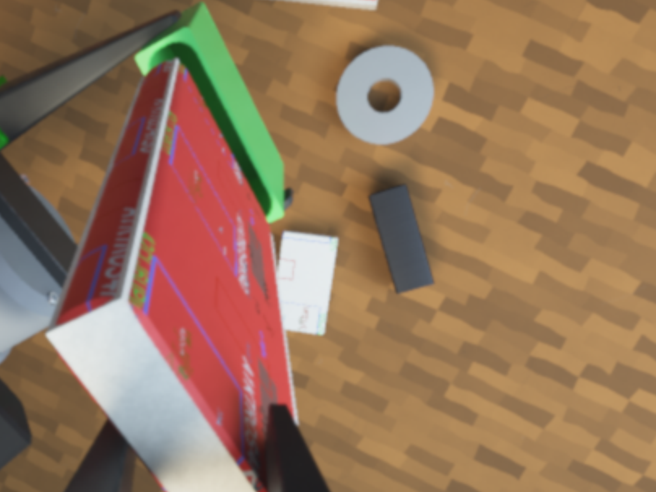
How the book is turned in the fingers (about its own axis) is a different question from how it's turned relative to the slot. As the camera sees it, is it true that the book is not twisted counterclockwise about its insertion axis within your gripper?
No

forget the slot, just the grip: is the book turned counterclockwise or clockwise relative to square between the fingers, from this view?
counterclockwise

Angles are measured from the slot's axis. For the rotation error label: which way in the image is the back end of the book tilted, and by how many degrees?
Right, 4°

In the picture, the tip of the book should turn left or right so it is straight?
right
